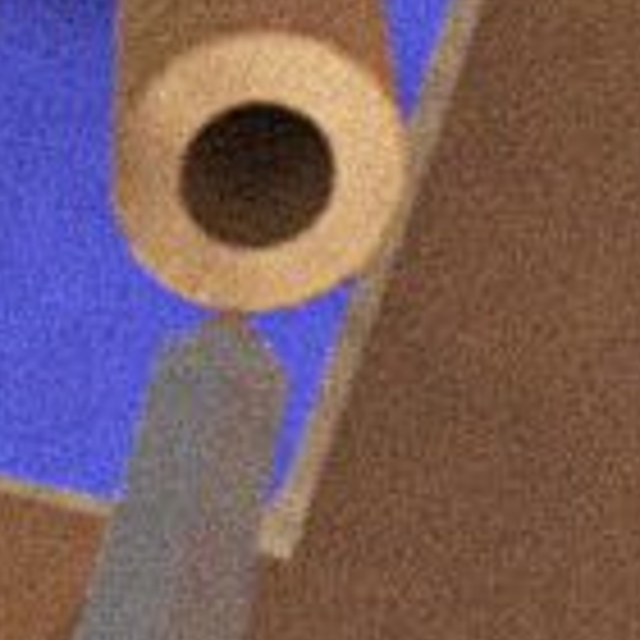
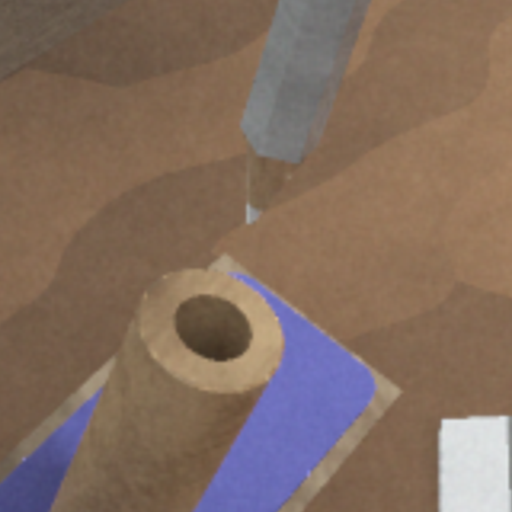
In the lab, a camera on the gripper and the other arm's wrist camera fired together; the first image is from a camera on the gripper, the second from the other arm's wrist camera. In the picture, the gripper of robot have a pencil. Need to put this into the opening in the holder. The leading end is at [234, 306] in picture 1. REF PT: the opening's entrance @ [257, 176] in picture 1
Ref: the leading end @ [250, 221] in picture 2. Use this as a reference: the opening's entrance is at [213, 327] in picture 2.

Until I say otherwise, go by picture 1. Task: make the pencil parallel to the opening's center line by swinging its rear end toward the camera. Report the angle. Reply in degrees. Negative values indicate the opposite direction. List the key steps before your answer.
If it were straight, the pencil would be seen about 23° from end-on
It's seen about 21° from end-on
Its rear end leans 23 - 21 = 2° toward the camera, so its leading end points away from the camera
Answer: -2
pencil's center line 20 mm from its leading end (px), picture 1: [203, 437]
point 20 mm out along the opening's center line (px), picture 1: [264, 301]
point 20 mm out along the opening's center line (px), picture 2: [265, 225]
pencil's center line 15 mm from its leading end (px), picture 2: [283, 122]
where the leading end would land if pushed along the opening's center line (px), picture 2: [199, 323]
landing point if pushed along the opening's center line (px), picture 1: [229, 183]

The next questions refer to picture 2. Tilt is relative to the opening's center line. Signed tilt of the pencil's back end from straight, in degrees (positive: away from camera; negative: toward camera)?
+3°

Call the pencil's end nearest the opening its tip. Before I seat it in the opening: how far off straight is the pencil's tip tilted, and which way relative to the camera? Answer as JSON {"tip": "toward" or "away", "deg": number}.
{"tip": "toward", "deg": 3}
